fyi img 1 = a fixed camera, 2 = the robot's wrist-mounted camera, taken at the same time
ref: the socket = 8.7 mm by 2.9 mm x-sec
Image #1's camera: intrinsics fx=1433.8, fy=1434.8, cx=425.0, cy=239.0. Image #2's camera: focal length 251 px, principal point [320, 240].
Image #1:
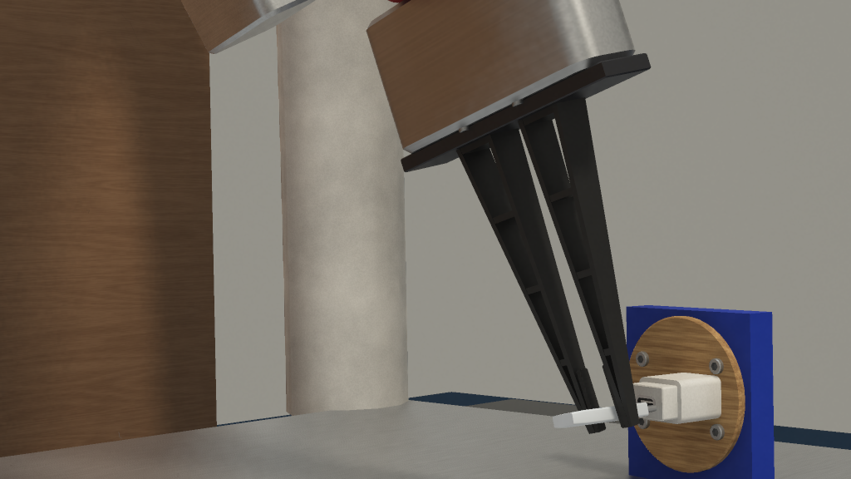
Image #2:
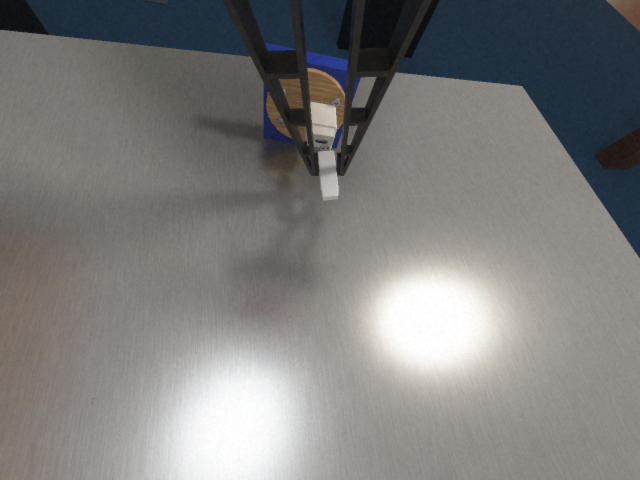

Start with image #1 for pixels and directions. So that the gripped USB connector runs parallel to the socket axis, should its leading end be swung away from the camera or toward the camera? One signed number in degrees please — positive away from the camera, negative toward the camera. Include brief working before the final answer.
If it were straight, the gripped USB connector would be seen about 45° from end-on
It's seen about 42° from end-on
Its tail end leans 45 - 42 = 3° toward the camera, so its leading end points away from the camera
Answer: -3
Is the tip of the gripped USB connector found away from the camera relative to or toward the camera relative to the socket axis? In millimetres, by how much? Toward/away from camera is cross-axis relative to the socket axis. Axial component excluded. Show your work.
Image #1: leading end at [649, 409], socket at [645, 402]
Image #2: leading end at [325, 146], socket at [320, 141]
Let g be the gap along the axis, d the offset away from image #1's camera, and s the offset downward in image #1
s ≈ 2.9 mm
In image #1 it looks -1.1 mm out along the axis: 0.71 g + 0.7 d = -1.1
In image #2 it looks 3.4 mm across the axis (right is positive): -1.0 d - 0.03 s = 3.4
Solving: g = 1.9 mm, d = -3.5 mm
Answer: Toward, 3.5 mm
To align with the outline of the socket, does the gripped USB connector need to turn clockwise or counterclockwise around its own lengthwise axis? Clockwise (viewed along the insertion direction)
Clockwise
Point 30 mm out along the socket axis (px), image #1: [588, 409]
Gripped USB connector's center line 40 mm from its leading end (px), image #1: [576, 418]
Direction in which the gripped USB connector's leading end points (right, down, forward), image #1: [0.77, -0.01, 0.64]
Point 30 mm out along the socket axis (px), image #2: [321, 173]
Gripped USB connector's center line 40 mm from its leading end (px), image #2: [329, 189]
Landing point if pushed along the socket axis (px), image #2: [325, 144]
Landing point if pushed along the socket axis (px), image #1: [652, 408]
